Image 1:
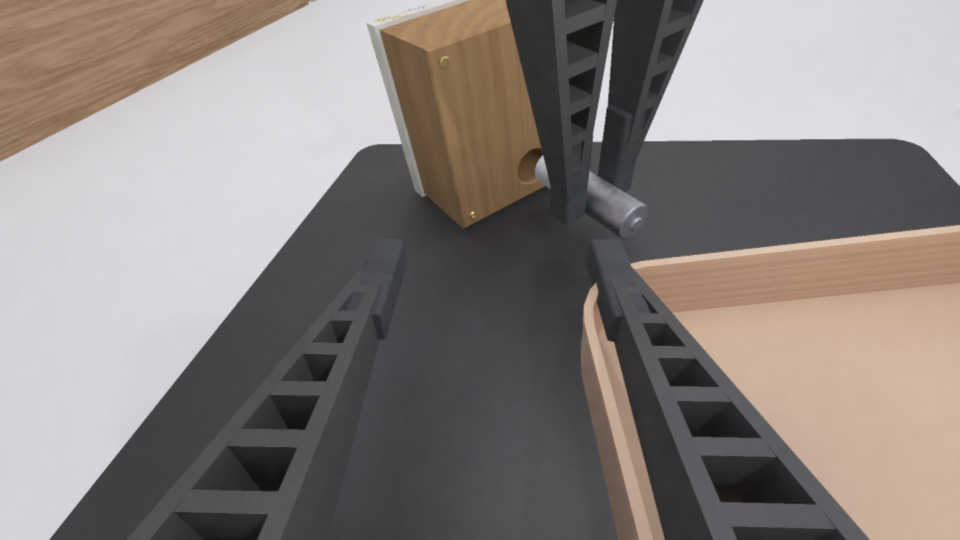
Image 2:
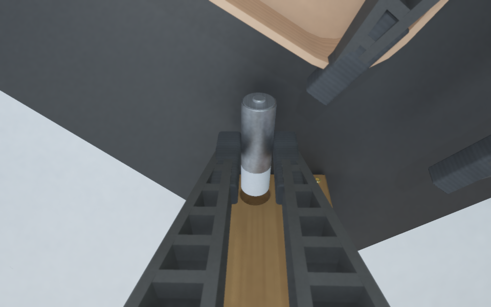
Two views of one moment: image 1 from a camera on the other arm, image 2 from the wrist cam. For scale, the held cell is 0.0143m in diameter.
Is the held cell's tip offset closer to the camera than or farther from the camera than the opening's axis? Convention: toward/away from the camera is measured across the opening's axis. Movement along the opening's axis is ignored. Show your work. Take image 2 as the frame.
Image 2: leading end at (255, 185), opening at (255, 192)
Image 1: leading end at (547, 166), opening at (532, 166)
Let g be the gap along the axis, d the offset away from image 2's camera, and s the offset to the right in image 2
s ≈ 0.0 mm
In image 2 it looks 3.4 mm out along the axis: 0.65 g + 0.76 d = 3.4
In image 1 it looks -3.3 mm across the axis (down is positive): 0.69 d + 0.72 s = -3.3
Solving: g = 10.8 mm, d = -4.8 mm
Answer: Closer
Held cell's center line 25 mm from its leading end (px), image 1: (586, 191)
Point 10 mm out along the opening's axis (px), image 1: (546, 175)
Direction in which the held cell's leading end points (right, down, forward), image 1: [-0.52, -0.56, 0.64]
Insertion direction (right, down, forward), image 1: [-0.55, -0.54, 0.64]
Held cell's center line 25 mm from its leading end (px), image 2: (256, 148)
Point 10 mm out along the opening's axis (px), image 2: (255, 180)
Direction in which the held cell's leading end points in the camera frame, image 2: [-0.01, 0.75, 0.66]
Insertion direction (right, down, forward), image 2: [0.02, 0.74, 0.67]
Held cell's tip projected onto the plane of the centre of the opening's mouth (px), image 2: (255, 199)
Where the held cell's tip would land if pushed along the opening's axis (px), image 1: (532, 157)
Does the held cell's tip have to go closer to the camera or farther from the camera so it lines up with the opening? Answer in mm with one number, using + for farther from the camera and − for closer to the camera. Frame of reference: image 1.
3.4
